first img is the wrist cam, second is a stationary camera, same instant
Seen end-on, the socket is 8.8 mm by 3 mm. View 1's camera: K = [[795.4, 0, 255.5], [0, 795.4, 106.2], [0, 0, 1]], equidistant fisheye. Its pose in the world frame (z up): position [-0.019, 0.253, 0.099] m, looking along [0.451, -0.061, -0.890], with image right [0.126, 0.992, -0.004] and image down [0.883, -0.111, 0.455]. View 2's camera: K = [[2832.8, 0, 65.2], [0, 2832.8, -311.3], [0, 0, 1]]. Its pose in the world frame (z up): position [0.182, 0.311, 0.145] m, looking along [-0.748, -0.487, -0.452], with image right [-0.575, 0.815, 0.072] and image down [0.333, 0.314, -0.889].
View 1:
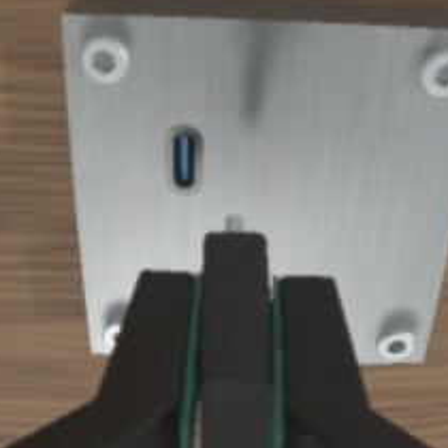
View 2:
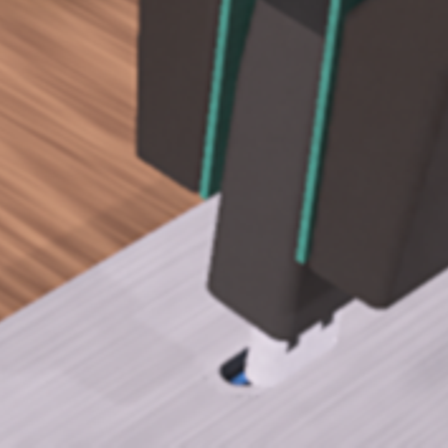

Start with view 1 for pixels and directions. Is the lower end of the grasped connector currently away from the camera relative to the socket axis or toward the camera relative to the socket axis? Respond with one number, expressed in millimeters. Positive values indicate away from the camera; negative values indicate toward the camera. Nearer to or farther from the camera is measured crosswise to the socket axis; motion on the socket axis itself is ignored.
6.2
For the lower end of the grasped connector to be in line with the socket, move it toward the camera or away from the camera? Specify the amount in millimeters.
toward, 6.2 mm
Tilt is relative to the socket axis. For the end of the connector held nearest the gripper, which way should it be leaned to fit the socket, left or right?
left
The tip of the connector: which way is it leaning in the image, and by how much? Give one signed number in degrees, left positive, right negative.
2°
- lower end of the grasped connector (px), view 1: (233,239)
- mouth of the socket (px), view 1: (184,161)
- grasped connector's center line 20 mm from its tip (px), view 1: (234,346)
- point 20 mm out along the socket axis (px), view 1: (169,252)
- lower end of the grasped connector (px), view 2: (290,359)
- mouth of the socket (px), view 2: (265,355)
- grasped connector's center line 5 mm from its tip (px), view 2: (300,303)
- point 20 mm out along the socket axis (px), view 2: (294,133)
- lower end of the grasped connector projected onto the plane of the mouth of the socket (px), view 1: (235,204)
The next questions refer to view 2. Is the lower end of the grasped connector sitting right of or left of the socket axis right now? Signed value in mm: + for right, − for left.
1.8
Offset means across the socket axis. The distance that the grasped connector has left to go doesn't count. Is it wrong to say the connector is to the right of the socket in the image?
No
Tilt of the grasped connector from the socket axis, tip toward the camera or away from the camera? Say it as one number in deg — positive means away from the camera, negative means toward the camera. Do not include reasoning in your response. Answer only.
1
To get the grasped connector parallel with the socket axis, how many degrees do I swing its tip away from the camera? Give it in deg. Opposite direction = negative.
-1
